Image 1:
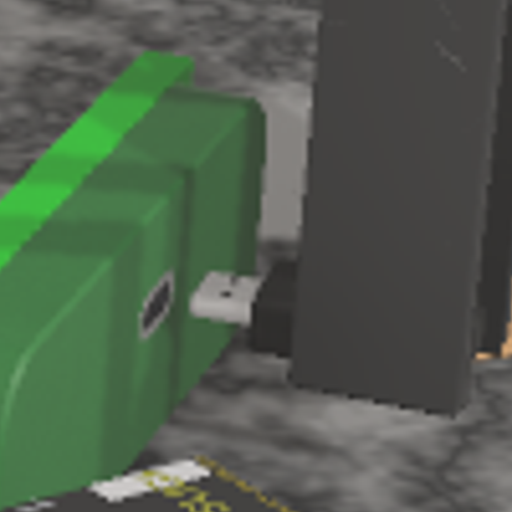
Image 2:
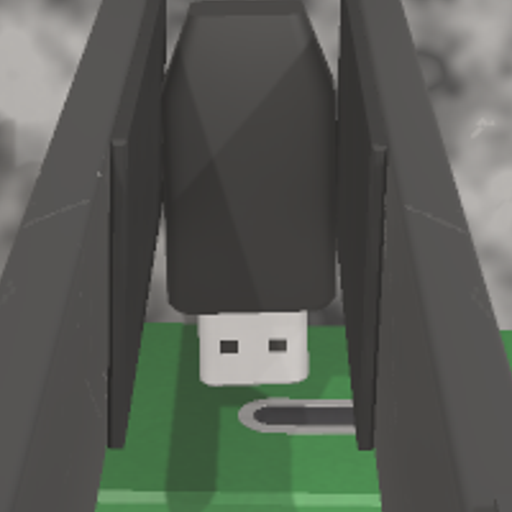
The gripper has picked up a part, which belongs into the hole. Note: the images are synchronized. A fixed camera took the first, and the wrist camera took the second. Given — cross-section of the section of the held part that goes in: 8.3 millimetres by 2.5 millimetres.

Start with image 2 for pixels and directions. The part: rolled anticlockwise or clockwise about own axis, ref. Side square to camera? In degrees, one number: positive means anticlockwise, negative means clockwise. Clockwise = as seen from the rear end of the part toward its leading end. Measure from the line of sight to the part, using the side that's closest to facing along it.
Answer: -1
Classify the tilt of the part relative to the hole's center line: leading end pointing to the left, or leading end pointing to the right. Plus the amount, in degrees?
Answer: 3° right
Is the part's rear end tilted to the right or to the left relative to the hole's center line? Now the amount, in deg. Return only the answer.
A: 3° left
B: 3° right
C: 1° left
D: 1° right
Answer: A
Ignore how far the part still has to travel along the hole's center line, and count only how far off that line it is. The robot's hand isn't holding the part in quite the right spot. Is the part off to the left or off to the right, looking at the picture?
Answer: It's off to the left.
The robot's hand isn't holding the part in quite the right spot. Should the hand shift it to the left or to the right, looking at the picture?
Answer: It should shift it to the right.
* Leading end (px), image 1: (199, 293)
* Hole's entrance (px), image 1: (156, 305)
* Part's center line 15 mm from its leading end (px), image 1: (337, 316)
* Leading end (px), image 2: (254, 378)
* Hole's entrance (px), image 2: (311, 416)
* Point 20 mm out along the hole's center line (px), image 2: (320, 174)
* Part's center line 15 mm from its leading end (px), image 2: (250, 196)
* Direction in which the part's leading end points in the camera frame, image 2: [0.00, 0.97, 0.25]
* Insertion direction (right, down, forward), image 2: [-0.05, 0.97, 0.24]
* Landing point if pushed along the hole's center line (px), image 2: (253, 417)
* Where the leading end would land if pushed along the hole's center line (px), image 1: (169, 287)
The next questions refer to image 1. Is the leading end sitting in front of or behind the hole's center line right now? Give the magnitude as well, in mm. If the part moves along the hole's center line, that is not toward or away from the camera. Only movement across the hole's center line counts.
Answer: 4 mm behind
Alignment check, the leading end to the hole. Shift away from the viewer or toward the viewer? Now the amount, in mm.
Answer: 4 mm toward
